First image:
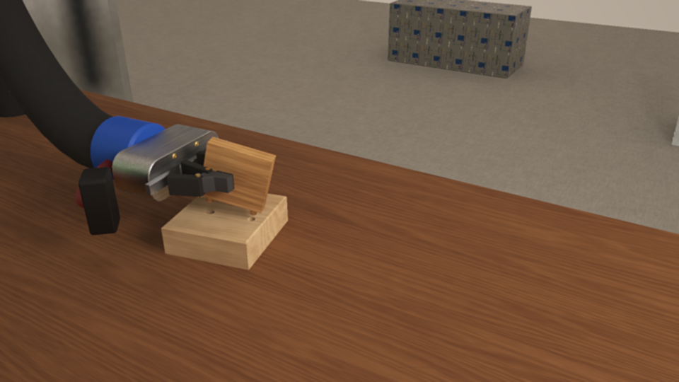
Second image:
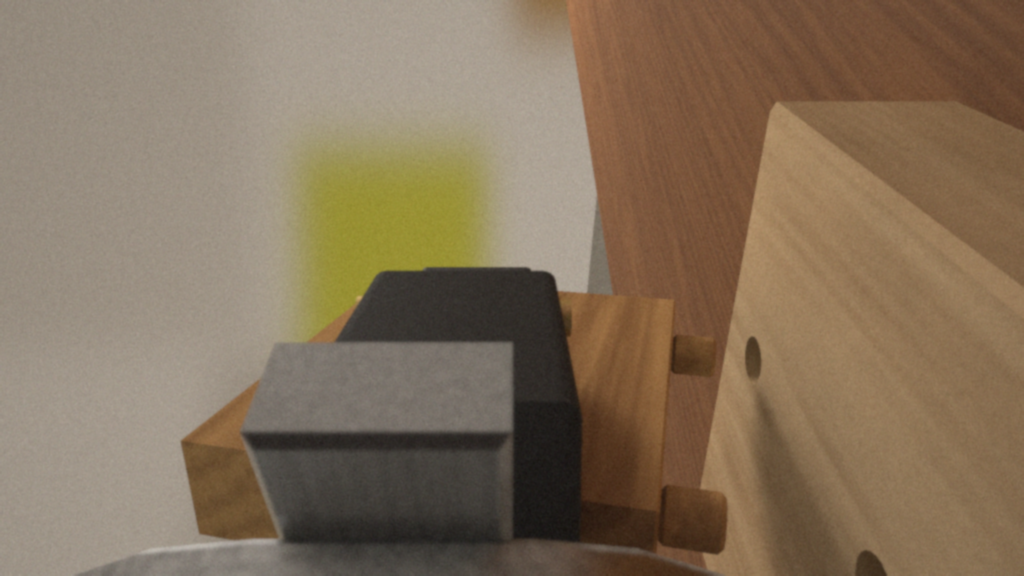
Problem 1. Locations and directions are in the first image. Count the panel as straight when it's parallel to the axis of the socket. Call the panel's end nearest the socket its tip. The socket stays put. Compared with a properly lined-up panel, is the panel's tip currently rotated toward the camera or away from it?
The tip is rotated 5° away from the camera.
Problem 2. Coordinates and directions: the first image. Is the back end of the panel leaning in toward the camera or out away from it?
toward
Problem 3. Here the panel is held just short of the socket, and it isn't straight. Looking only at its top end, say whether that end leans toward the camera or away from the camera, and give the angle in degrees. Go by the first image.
Toward the camera, 5°
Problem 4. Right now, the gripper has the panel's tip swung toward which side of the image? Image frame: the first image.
Left
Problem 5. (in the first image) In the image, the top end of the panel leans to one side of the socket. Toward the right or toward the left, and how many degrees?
Toward the right, 13°
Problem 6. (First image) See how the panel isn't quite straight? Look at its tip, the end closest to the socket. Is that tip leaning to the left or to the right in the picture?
Left
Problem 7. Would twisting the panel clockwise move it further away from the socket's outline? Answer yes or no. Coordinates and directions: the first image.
No
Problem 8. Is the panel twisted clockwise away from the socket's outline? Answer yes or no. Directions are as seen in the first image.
No
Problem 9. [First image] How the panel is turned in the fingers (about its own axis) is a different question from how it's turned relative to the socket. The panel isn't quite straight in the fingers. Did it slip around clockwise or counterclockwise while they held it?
It slipped around counterclockwise, 17 degrees.
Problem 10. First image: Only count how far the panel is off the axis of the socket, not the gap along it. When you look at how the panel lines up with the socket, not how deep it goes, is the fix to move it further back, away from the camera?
Yes
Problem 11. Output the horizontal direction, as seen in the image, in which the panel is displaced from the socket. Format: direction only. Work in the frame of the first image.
right
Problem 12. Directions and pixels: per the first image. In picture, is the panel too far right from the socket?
Yes
